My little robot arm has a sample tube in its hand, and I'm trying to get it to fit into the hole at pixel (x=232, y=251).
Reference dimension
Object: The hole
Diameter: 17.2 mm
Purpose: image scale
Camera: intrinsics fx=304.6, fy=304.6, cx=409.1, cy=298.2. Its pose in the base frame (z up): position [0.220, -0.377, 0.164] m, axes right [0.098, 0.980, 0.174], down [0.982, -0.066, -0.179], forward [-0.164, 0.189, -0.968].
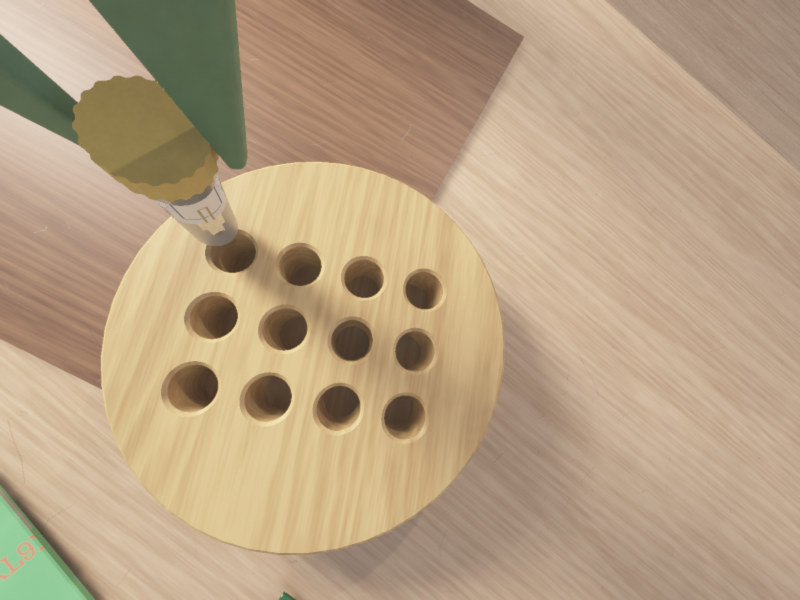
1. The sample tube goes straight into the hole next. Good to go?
Not yet. Tilt the sample tube's back end 13.8° left and 7.5° up in the image, pivoting on its tip. Move the sample tube 5.3 mm right and 8.5 mm down in the image. Then guide it straight in.
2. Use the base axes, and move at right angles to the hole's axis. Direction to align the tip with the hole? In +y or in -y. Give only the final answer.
+y
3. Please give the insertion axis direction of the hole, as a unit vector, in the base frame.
[0.00, 0.00, -1.00]
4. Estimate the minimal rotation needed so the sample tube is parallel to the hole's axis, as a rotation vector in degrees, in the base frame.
[13, -9, 0]
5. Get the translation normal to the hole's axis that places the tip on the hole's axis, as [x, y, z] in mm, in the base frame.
[8.9, 4.4, 0.0]
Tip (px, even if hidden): (214, 226)
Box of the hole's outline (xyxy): [208, 231, 254, 272]
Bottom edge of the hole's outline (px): (229, 272)
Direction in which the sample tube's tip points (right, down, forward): [-0.40, 0.04, 0.91]
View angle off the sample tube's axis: 16.0°
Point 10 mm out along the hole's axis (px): (221, 242)
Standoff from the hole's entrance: 5.0 mm
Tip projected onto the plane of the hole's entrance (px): (220, 231)
